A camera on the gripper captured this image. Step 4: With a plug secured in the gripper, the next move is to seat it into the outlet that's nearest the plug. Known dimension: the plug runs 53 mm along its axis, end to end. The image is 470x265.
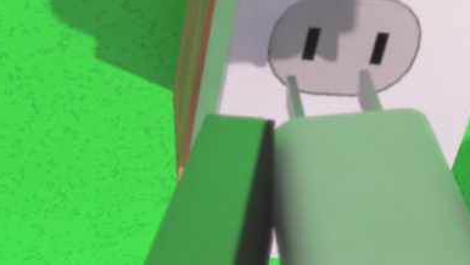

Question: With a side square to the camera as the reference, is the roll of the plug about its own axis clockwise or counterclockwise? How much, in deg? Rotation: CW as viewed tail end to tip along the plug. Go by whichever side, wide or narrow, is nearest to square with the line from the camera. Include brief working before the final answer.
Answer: Across its tip, its midline runs from [285, 89] to [366, 82]
Square to the camera, that would run from [287, 97] to [365, 74]
So it's rolled about 15° clockwise
Final answer: clockwise, 15°
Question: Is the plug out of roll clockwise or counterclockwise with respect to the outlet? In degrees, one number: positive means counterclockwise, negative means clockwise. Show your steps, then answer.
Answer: Across its tip, its midline runs from [285, 89] to [366, 82]
Matched to the outlet, that would run from [286, 83] to [365, 88]
So it's rolled about 10° counterclockwise
Final answer: 10
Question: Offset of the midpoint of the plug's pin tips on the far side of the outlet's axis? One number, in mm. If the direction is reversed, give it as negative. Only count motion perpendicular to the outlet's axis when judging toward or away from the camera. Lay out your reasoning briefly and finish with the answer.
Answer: Tip at [326, 85], outlet at [345, 46]
Gap along the axis ≈ 6.8 mm
Pushed straight in, it lands at [319, 62]
Its miss has a component of 7.1 px away from the camera
Scale that way ≈ 4.43 px/mm
Offset = 7.1 / 4.43 = 1.6 mm
Final answer: 1.6
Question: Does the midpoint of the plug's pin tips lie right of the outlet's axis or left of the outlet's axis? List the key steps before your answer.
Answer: Tip at [326, 85], outlet at [345, 46]
Gap along the axis ≈ 6.8 mm
Pushed straight in, it lands at [319, 62]
Its miss has a component of 29.6 px left
Scale that way ≈ 5.58 px/mm
Offset = 29.6 / 5.58 = 5.3 mm
Final answer: left
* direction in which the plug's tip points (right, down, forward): [-0.17, -0.48, 0.86]
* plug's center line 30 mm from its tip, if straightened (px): [365, 216]
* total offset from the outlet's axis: 5.5 mm
